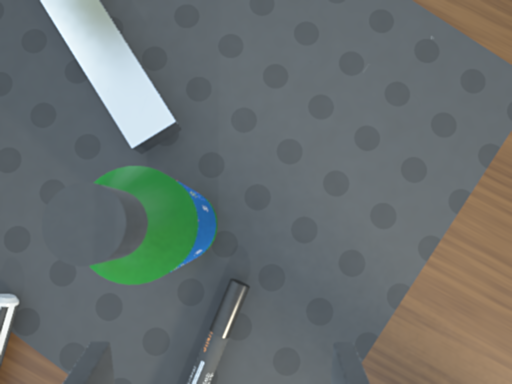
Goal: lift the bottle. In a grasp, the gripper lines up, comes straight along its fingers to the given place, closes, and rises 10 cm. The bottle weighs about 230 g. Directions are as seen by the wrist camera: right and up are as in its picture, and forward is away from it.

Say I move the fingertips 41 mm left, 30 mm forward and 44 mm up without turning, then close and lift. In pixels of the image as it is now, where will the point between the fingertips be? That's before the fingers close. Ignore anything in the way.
(129, 218)

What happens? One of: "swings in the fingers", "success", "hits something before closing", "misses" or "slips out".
success

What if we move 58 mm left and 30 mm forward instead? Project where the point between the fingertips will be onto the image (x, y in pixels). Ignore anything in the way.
(88, 325)

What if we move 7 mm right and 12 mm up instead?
(244, 323)

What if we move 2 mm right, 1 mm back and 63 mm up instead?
(229, 166)

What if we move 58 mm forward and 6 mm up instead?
(233, 292)

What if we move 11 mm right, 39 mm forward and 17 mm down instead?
(256, 358)
